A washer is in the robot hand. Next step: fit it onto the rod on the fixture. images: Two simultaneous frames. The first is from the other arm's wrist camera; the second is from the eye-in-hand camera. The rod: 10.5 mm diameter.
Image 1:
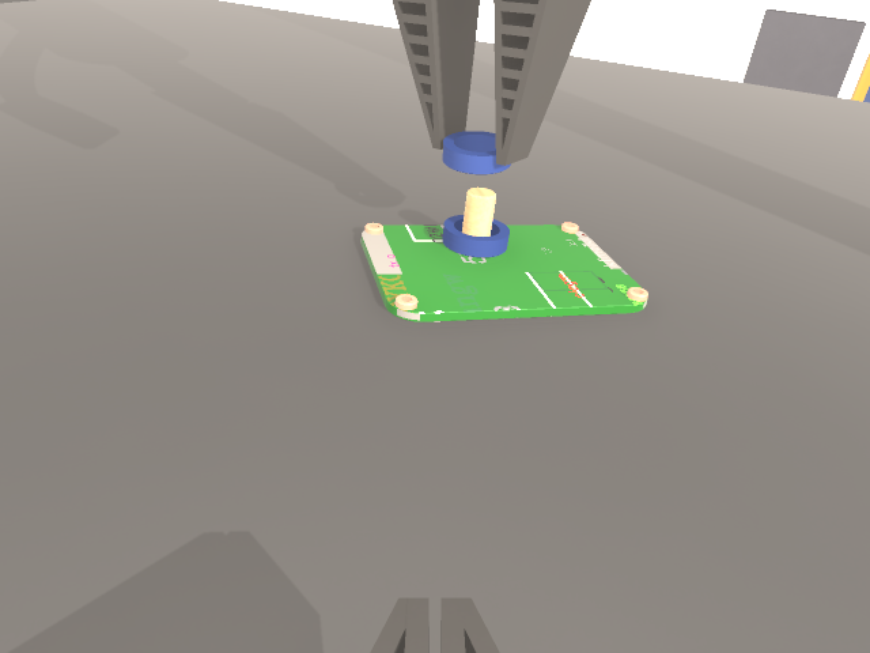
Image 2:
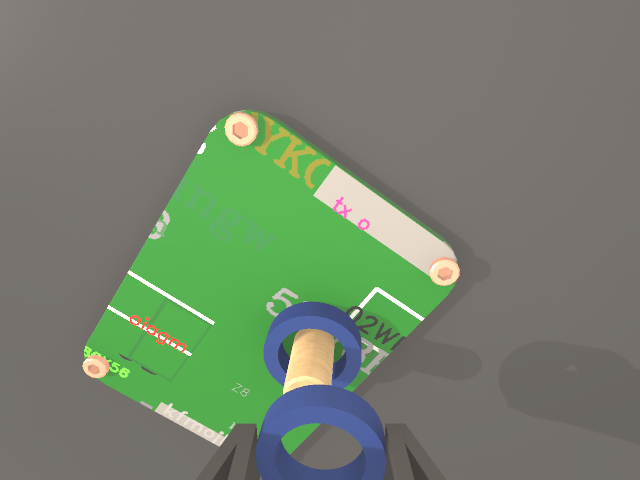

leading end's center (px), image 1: (476, 161)
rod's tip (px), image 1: (482, 191)
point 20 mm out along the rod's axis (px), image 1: (490, 136)
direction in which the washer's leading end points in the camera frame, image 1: [-0.03, 0.82, 0.58]
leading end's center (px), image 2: (322, 435)
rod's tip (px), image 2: (306, 397)
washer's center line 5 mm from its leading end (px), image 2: (320, 454)
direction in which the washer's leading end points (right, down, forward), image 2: [0.08, -0.31, 0.95]
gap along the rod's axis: 9.9 mm
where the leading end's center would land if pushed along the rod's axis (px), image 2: (325, 399)
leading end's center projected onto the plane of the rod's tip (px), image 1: (473, 188)

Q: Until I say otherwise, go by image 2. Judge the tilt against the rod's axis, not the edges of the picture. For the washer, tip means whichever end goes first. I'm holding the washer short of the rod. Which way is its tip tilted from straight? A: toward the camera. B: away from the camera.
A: B

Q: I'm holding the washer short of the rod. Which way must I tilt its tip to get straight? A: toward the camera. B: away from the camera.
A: A
